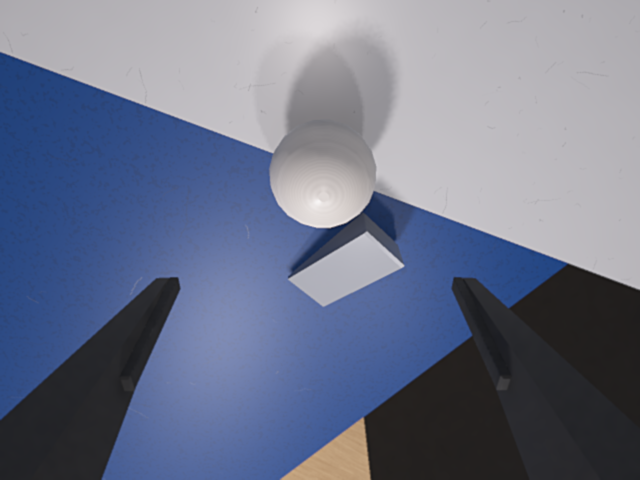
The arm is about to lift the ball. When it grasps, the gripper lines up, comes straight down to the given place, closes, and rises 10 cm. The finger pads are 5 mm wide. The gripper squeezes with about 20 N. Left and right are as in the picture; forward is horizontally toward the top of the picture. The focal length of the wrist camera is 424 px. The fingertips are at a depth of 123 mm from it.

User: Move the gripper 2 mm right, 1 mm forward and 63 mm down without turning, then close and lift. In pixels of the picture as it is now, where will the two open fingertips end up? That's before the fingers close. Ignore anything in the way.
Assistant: (226, 189) and (415, 189)

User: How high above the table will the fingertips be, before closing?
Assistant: 39 mm

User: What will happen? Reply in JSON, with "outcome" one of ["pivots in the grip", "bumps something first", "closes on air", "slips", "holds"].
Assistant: {"outcome": "slips"}

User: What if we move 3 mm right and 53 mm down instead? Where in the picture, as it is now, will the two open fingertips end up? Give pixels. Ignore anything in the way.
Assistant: (225, 203) and (423, 203)

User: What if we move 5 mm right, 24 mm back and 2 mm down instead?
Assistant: (210, 339) and (454, 338)
